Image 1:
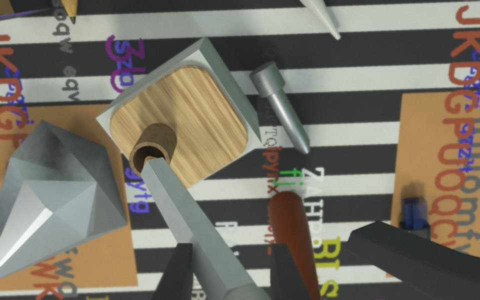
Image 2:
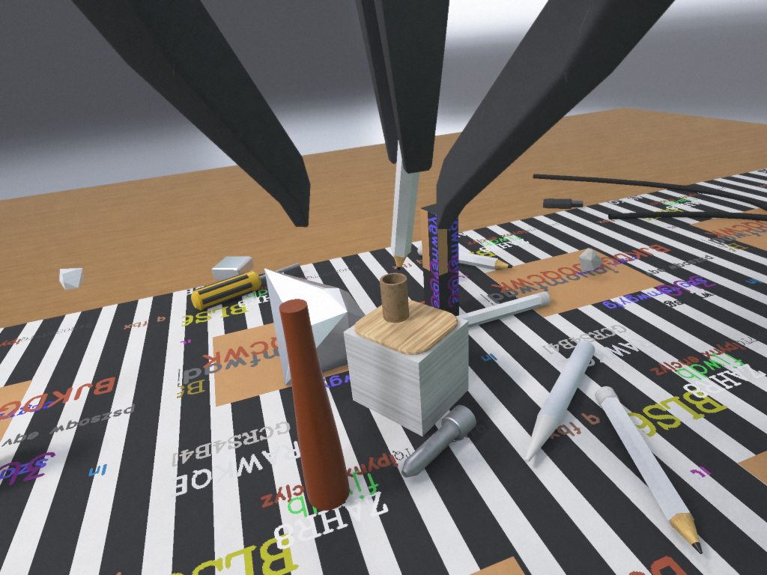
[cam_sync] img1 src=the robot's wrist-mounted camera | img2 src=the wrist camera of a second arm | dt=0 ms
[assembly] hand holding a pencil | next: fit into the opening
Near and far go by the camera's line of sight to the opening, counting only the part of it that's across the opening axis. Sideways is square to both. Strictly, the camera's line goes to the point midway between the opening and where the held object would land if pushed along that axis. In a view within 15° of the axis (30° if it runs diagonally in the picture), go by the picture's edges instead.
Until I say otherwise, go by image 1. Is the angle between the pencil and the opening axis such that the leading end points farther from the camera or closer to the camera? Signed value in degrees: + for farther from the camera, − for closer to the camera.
11
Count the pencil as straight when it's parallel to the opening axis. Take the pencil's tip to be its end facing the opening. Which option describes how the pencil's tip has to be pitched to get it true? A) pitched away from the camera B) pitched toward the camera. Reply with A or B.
B
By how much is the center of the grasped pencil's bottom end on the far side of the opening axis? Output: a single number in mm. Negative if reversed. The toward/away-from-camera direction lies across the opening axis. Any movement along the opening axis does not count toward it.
-3.2
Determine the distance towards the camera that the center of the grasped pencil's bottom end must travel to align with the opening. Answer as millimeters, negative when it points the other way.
-3.2
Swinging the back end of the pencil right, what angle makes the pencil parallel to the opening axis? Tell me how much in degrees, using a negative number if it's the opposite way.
-20
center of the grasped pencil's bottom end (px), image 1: x=147, y=157
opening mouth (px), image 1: x=149, y=161
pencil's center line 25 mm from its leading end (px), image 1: x=164, y=185
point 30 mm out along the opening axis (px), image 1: x=131, y=198
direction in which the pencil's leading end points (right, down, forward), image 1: [-0.39, -0.32, 0.86]
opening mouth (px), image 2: x=393, y=278
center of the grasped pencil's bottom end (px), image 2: x=398, y=269
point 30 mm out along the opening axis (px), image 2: x=389, y=225
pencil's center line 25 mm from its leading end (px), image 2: x=402, y=234
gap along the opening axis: 4.9 mm
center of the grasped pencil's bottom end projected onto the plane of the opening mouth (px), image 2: x=399, y=277
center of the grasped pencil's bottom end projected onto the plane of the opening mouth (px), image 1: x=149, y=152
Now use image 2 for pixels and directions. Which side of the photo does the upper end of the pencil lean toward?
The right.
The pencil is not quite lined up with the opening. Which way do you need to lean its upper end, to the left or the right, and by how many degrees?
To the left, 6°
